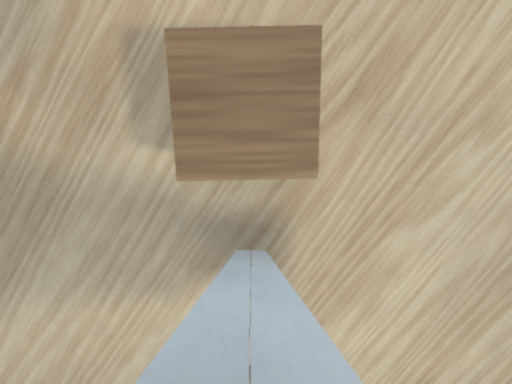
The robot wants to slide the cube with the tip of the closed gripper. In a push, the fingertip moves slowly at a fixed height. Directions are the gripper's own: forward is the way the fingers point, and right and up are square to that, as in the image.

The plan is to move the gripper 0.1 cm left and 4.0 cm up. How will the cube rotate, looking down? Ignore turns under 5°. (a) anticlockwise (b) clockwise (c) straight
c
